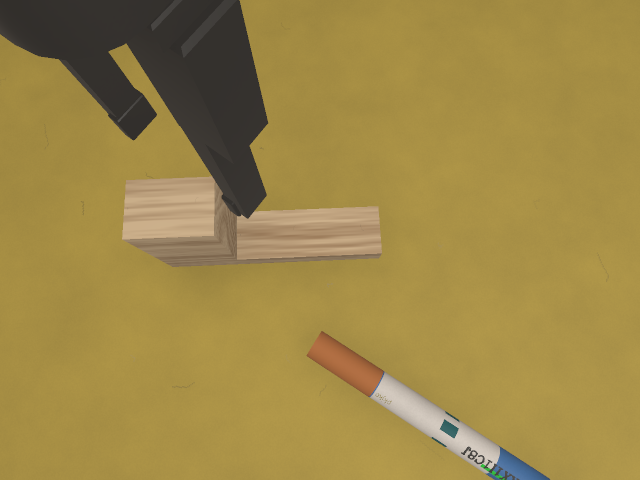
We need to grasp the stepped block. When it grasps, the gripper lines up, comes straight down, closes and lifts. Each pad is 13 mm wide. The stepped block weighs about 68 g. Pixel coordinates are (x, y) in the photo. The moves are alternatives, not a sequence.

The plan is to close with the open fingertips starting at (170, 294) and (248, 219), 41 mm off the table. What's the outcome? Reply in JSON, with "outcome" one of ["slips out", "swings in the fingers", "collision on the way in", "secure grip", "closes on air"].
{"outcome": "slips out"}

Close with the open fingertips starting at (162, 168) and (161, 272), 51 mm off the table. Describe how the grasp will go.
It's held firmly, and lifts cleanly.

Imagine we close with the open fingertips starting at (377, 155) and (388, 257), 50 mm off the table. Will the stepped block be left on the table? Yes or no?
Yes

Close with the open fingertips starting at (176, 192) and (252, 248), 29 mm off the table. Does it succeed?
No

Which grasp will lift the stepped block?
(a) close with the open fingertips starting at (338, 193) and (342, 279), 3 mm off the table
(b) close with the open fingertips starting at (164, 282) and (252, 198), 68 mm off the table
(a)

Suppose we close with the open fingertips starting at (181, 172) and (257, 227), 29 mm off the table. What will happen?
It slips out as the fingers close.
